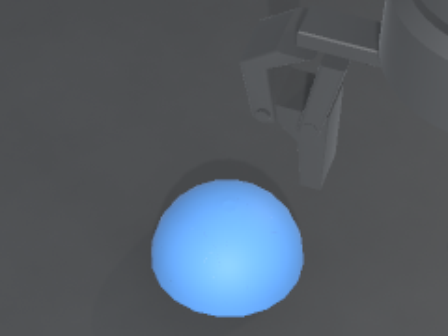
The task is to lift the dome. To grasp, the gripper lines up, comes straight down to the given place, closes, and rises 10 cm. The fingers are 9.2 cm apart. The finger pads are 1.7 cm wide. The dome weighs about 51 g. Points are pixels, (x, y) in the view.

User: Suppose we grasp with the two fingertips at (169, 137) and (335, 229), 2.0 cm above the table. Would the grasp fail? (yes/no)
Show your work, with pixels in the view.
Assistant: Way in: clear.
The fingers overlap it by 0.8 cm from their tips.
They meet a corner or a slope.
That's too steep for friction to hold.
Answer: yes
